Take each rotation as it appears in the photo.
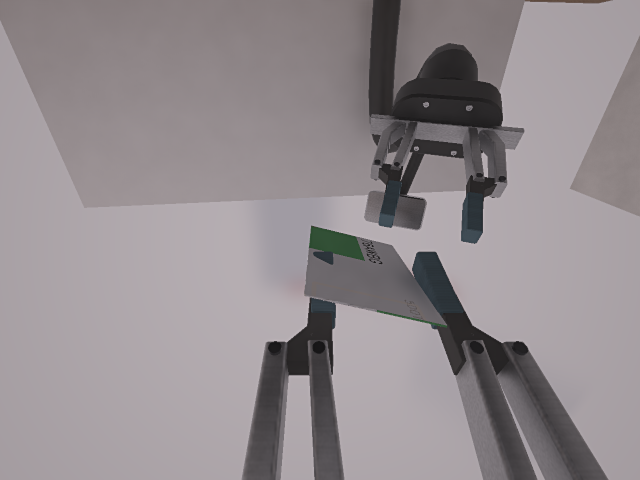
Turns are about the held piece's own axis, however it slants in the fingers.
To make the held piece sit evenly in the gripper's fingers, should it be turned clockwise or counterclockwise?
counterclockwise
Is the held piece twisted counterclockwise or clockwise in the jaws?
clockwise
